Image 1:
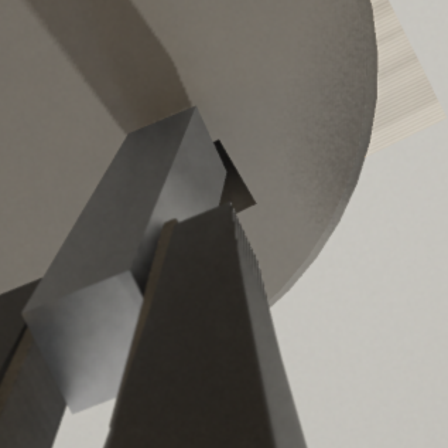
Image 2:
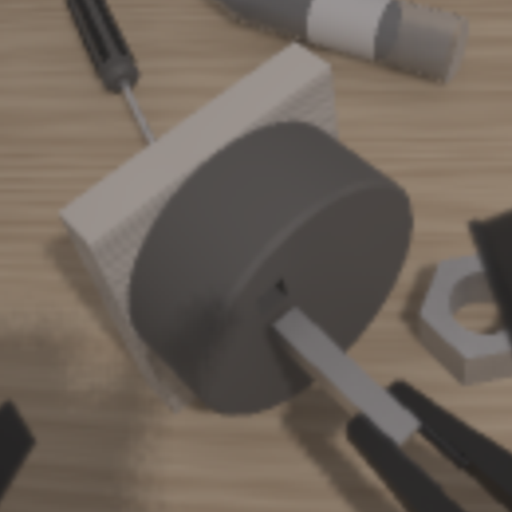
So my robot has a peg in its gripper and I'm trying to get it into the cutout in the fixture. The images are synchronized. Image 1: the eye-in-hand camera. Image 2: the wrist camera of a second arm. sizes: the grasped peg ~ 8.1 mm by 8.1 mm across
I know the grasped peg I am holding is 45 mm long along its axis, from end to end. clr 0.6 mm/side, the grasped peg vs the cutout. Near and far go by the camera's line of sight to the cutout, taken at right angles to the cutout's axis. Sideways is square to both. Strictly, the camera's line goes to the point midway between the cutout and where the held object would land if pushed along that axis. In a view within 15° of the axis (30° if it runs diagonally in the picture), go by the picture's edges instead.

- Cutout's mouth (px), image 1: (202, 189)
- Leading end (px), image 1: (177, 152)
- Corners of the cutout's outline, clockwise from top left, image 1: (146, 174), (219, 138), (256, 203), (186, 237)
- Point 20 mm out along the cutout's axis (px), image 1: (199, 284)
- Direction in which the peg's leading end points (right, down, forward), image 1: [0.04, -0.19, 0.98]
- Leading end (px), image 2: (283, 322)
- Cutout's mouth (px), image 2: (272, 298)
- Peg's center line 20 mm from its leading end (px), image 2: (337, 374)
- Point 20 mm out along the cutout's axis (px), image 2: (326, 345)
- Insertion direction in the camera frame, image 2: [-0.71, -0.51, 0.49]
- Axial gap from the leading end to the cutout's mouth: 3.9 mm
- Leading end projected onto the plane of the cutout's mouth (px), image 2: (273, 313)
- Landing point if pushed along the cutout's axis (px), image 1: (178, 138)
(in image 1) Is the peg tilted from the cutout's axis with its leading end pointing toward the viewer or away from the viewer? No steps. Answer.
Away
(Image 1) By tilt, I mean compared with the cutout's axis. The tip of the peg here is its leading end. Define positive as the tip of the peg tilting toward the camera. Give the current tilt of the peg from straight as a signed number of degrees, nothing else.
-8.0
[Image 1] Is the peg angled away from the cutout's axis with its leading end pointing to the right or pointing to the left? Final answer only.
Right
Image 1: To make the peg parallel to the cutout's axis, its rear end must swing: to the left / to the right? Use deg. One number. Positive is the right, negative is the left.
+5.2
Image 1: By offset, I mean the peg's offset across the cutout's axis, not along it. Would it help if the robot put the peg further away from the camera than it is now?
Yes
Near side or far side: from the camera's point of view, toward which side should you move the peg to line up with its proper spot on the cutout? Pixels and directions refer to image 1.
Far side
